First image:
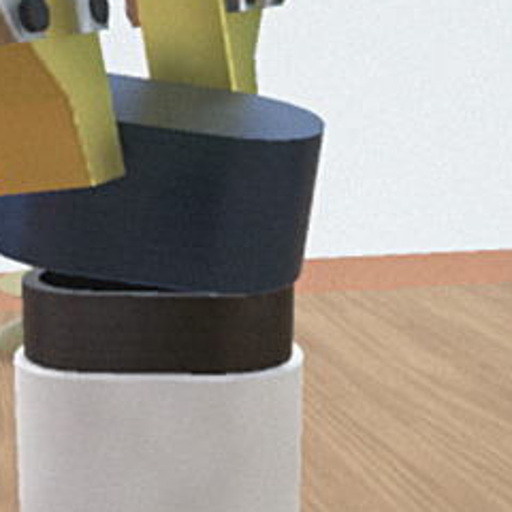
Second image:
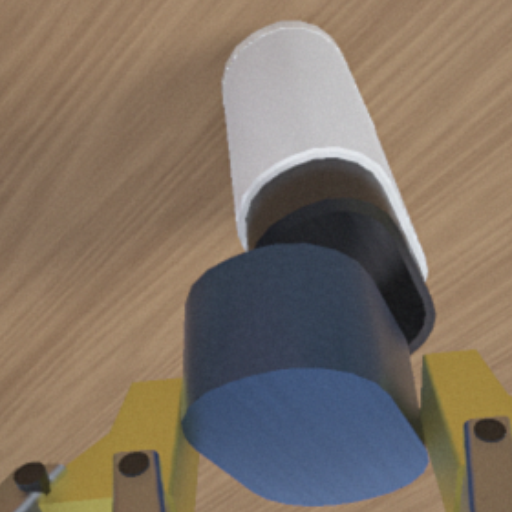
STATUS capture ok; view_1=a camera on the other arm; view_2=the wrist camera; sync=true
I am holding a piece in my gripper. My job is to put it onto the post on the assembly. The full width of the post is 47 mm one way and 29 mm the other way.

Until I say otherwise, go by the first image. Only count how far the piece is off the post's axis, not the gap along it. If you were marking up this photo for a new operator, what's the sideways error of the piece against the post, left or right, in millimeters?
Left, 2.6 mm
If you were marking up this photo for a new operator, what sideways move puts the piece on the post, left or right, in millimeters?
Right, 2.6 mm
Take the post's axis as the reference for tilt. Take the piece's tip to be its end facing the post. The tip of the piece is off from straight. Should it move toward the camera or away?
toward
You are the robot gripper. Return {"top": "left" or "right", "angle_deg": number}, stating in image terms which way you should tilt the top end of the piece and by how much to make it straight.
{"top": "left", "angle_deg": 6.5}
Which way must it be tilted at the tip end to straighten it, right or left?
right
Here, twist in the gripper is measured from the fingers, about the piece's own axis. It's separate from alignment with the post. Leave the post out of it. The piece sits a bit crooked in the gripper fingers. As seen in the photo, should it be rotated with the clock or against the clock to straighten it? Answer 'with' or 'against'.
with
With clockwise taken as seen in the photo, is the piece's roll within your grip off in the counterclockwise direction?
Yes
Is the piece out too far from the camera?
No
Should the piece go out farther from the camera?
Yes
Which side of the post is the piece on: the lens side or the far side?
the lens side
